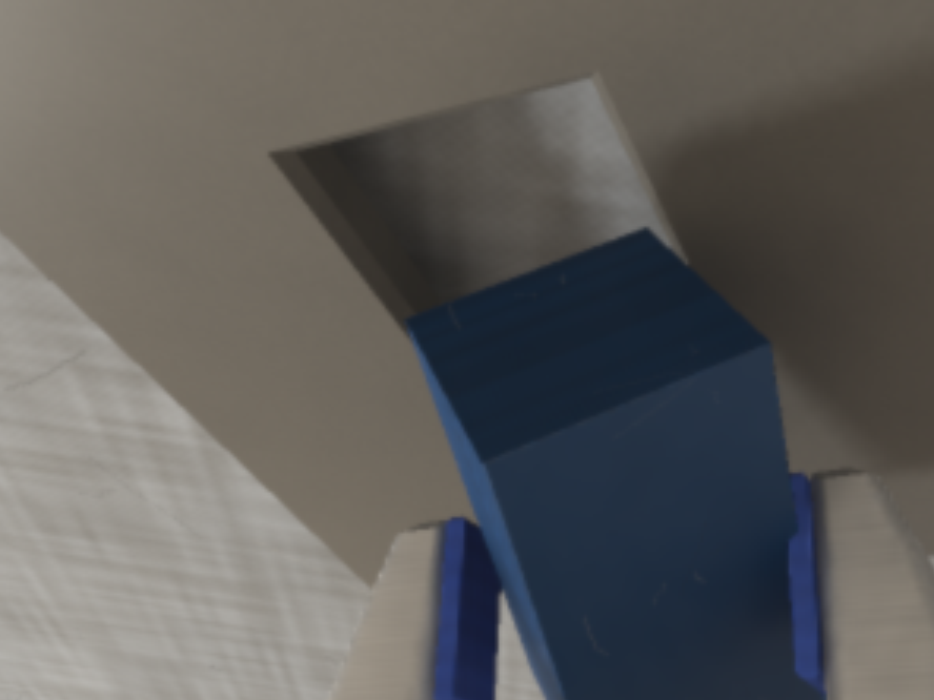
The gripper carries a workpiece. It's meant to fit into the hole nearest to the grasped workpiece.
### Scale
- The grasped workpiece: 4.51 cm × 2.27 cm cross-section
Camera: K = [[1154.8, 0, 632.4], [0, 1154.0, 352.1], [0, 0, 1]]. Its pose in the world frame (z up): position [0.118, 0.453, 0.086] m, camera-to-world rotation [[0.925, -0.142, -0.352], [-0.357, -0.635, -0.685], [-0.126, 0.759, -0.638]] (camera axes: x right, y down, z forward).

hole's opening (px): (554, 325)
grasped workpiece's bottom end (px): (582, 466)
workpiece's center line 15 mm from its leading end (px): (644, 559)
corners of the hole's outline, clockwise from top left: (289, 161), (587, 89), (766, 457), (531, 484)
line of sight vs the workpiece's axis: 40 degrees
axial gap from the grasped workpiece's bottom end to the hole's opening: 11.4 mm
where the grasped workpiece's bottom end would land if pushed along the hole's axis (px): (599, 376)

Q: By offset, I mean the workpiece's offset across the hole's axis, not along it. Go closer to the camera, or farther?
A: Closer.

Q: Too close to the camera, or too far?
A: Too far.

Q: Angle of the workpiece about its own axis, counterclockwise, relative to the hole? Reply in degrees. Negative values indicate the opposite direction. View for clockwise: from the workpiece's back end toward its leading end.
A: -12

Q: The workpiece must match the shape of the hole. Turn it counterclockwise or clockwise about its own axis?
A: counterclockwise

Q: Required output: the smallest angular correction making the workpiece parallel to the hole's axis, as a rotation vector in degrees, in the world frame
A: [7, -35, 0]

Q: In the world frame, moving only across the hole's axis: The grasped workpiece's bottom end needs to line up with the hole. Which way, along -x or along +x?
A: -x

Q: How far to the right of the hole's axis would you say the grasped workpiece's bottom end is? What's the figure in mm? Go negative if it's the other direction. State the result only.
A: 5.6

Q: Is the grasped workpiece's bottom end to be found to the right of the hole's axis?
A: yes

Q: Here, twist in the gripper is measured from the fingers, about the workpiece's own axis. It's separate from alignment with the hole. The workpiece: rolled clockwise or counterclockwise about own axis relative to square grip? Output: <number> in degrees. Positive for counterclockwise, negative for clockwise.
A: -9

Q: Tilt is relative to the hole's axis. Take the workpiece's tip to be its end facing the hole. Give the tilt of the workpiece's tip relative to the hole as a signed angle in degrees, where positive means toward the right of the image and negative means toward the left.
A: -26°

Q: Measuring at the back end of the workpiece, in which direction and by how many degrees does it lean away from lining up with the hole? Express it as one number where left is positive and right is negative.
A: -26°

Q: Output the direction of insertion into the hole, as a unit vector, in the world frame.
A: [0.00, 0.00, -1.00]

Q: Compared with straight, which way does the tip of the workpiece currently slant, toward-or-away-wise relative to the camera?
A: Away from the camera
